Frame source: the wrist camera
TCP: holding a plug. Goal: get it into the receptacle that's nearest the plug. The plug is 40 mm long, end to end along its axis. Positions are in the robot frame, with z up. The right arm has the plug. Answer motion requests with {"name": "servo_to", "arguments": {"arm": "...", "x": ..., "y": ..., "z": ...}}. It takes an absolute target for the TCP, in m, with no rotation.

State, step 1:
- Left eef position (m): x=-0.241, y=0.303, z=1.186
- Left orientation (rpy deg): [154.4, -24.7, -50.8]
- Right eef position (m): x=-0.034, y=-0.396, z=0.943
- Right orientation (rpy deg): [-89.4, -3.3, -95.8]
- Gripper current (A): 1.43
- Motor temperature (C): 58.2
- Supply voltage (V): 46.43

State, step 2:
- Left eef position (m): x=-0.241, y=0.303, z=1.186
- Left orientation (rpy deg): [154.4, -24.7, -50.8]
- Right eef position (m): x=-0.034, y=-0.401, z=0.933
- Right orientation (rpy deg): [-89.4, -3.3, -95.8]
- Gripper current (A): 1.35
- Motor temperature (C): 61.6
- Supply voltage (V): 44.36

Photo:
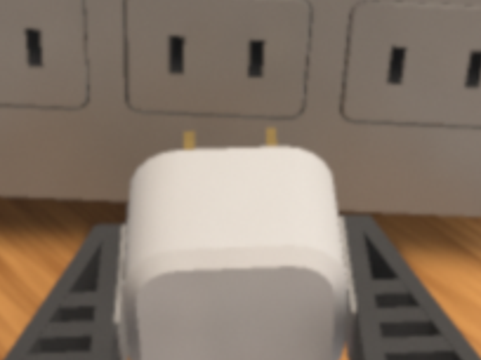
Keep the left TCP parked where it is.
{"name": "servo_to", "arguments": {"arm": "left", "x": -0.241, "y": 0.303, "z": 1.186}}
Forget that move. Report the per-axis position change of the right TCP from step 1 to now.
x=0.000, y=-0.005, z=-0.010
